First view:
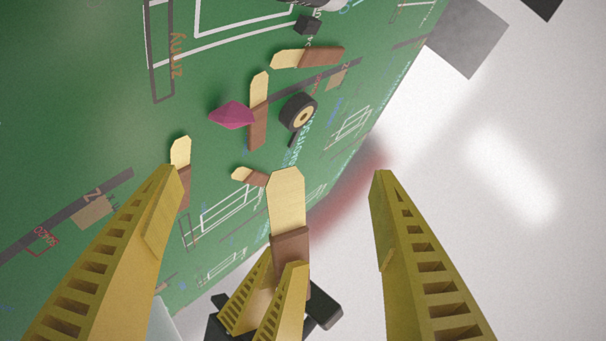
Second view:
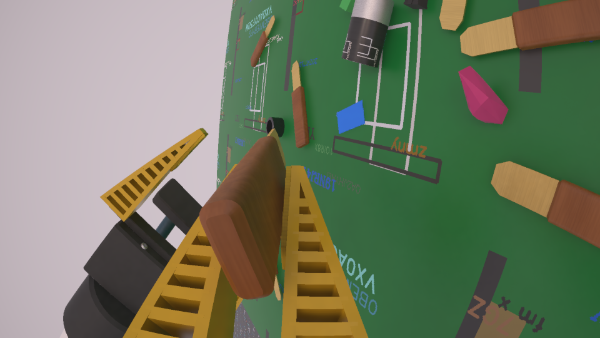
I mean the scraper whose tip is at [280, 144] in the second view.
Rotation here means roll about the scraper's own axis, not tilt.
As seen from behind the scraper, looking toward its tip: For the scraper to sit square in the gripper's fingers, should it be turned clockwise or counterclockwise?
Clockwise
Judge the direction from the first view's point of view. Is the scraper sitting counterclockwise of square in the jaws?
No
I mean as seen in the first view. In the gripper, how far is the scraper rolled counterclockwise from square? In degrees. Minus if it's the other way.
-18
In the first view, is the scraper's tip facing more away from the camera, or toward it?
Toward
